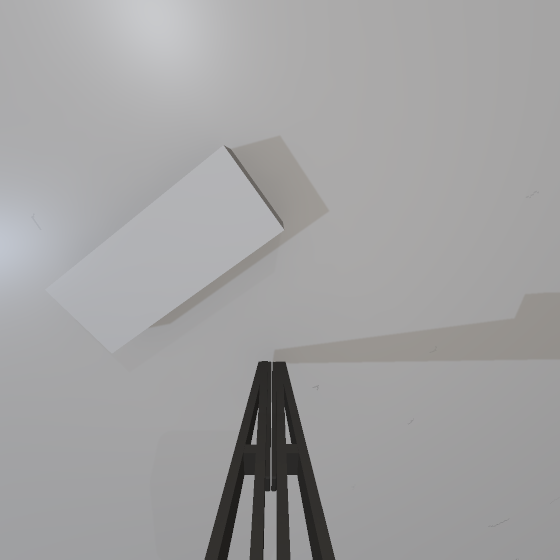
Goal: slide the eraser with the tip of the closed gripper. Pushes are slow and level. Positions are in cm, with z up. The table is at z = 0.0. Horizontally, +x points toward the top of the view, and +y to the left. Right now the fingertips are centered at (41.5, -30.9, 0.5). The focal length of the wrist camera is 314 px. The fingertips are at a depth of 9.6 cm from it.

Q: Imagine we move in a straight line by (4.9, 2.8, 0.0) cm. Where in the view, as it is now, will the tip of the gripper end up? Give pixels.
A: (160, 204)

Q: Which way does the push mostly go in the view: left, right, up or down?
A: up

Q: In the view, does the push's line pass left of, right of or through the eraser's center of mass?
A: Right of it

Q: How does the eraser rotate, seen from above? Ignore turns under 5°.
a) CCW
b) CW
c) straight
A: a
